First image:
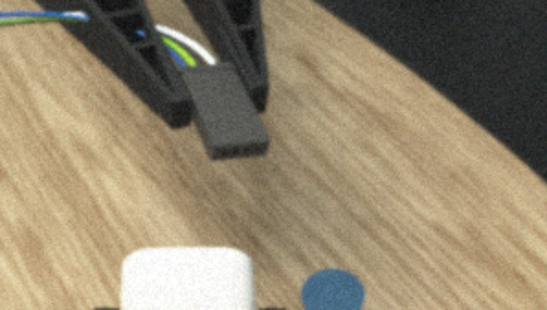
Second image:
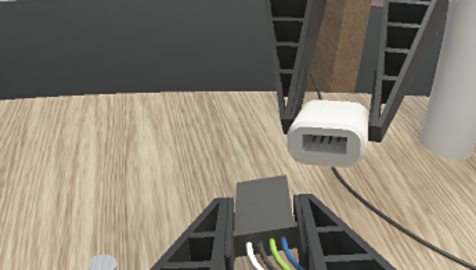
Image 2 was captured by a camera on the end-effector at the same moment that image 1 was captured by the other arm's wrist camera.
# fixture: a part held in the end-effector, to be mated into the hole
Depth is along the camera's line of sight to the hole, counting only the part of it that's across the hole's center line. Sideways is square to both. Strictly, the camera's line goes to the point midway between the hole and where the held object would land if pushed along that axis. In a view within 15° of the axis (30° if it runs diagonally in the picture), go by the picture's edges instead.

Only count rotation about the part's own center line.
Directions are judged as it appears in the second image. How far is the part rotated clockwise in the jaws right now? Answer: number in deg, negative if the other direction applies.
-7
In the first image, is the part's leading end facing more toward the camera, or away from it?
Toward
